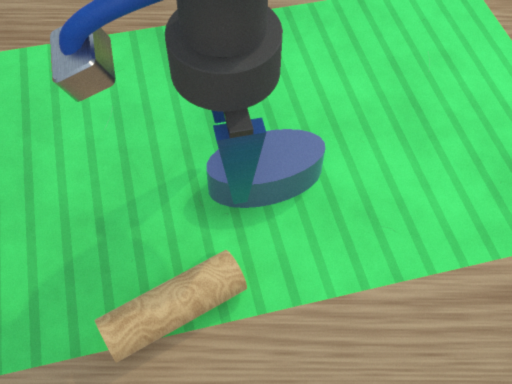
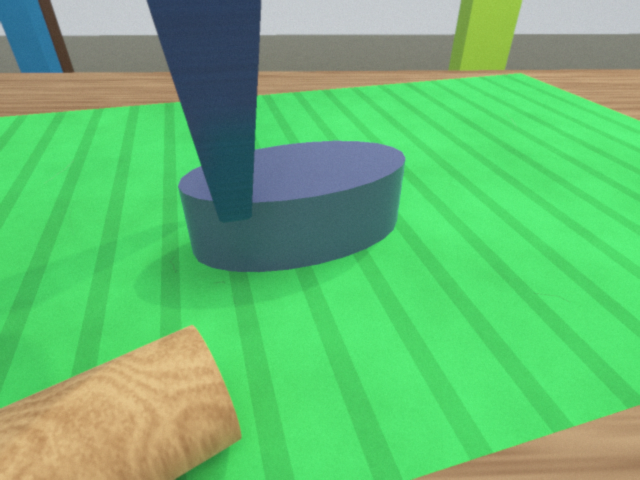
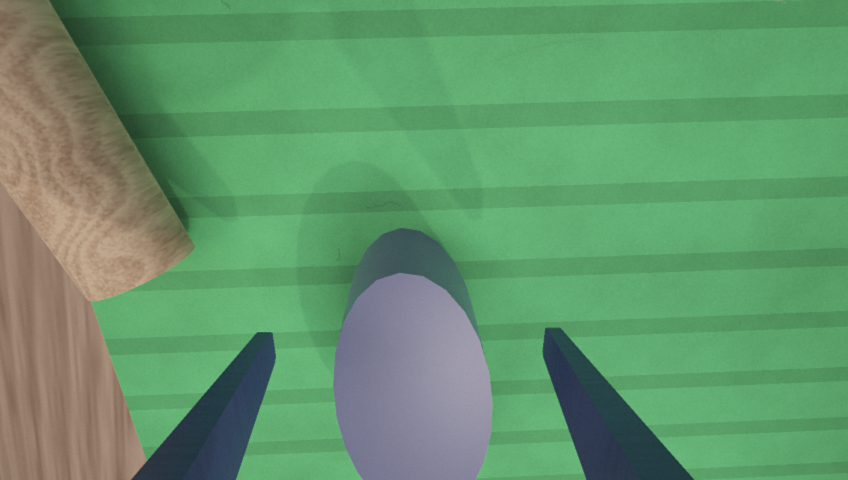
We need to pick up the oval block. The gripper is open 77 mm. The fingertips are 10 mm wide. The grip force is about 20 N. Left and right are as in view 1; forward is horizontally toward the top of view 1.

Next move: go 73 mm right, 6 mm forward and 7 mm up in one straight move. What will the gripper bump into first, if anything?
Nothing
